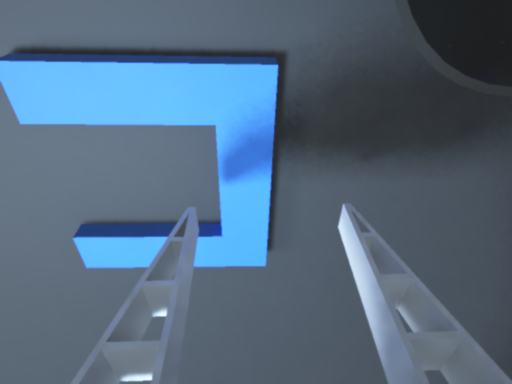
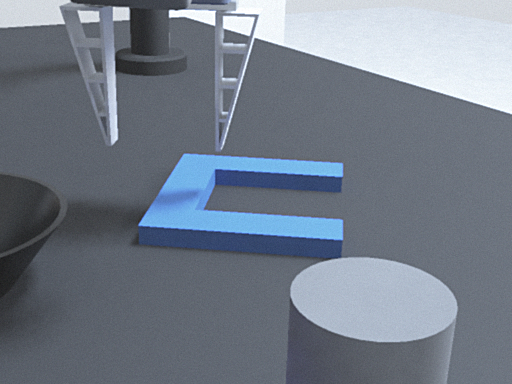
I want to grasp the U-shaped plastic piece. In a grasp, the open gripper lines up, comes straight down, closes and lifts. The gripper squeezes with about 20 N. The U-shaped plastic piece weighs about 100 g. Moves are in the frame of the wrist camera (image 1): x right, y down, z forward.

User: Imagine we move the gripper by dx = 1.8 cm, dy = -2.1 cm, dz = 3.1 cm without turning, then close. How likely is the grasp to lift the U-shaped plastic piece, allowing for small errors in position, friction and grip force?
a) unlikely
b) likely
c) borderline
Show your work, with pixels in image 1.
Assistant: Open fingertips: (238, 177) and (357, 174)
Their height above the table: 0.7 cm
Way in: a finger hits the U-shaped plastic piece at (231, 172).
Answer: a

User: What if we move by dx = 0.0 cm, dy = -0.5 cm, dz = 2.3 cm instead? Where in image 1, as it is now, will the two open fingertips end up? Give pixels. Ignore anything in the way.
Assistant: (204, 206) and (329, 203)

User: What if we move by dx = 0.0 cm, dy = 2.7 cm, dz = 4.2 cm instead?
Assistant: (209, 257) and (322, 254)
